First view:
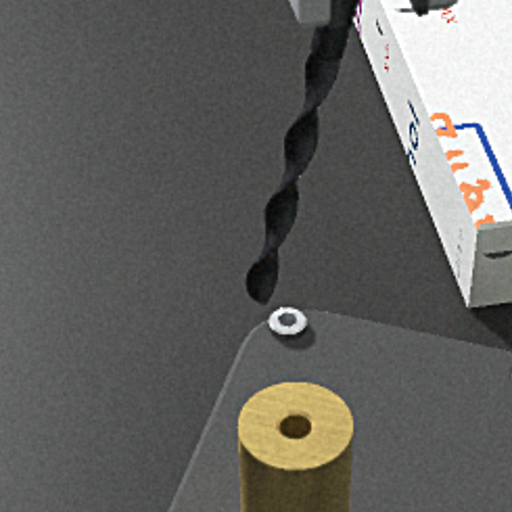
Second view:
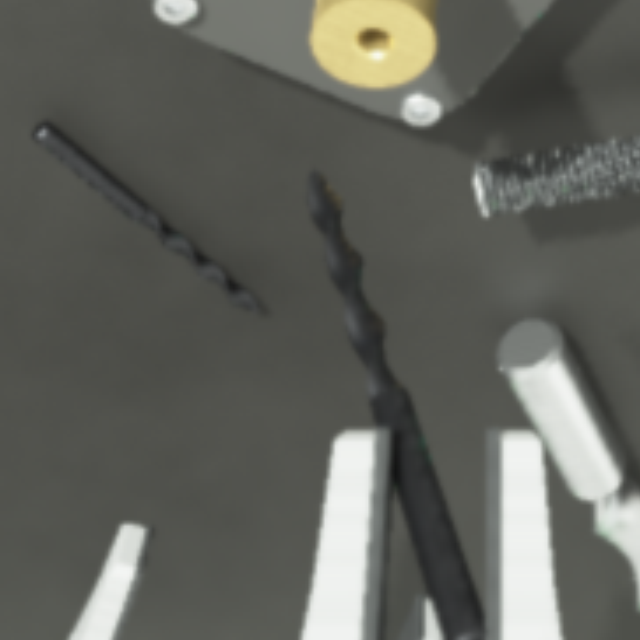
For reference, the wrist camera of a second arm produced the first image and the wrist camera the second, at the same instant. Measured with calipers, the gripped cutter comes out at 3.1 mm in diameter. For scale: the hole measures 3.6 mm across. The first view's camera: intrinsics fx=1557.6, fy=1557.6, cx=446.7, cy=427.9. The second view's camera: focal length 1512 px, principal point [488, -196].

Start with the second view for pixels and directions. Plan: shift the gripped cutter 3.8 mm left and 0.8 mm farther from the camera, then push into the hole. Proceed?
Not yet. That move goes the wrong way. Swing the gripped cutter's rear end 16° left and 11° farther from the camera, pivoting on its leading end. Shift the gripped cutter 3.8 mm right and 0.8 mm farther from the camera. Then slide it straight in.
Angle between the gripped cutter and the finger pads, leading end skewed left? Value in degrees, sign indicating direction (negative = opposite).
+17
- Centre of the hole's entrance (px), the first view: [295, 424]
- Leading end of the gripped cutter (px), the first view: [256, 296]
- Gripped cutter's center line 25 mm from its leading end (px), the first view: [320, 71]
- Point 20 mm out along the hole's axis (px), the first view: [295, 295]
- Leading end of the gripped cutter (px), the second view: [318, 182]
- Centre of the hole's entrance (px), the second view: [373, 43]
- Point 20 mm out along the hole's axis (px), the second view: [359, 195]
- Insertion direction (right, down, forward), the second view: [0.00, -0.57, 0.82]
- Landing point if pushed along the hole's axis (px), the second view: [336, 34]
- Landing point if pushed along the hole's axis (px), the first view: [259, 422]
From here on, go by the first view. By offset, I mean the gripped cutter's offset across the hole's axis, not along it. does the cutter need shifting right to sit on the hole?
yes
